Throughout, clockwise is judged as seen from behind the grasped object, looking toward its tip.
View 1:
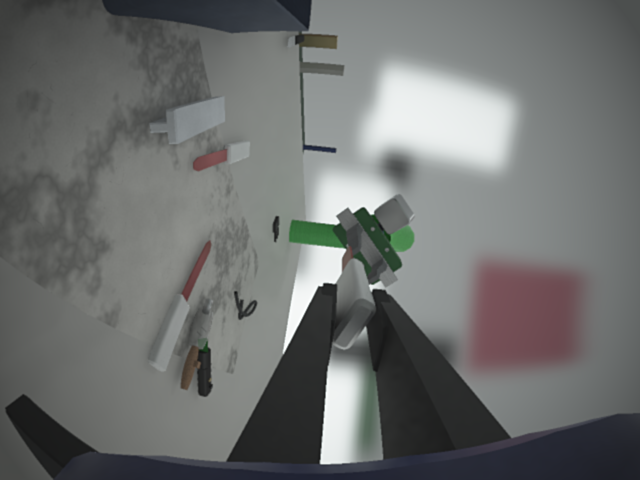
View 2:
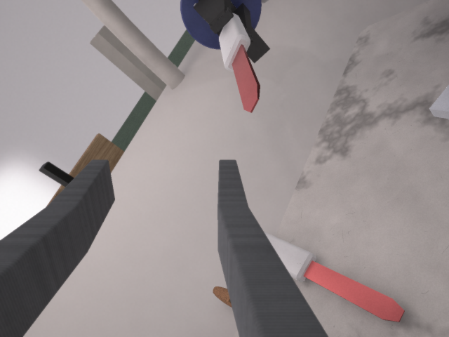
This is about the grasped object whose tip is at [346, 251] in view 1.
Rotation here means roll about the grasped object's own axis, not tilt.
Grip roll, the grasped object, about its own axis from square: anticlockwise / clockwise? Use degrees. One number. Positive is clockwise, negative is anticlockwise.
23

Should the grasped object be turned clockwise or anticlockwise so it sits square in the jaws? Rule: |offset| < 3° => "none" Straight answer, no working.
anticlockwise
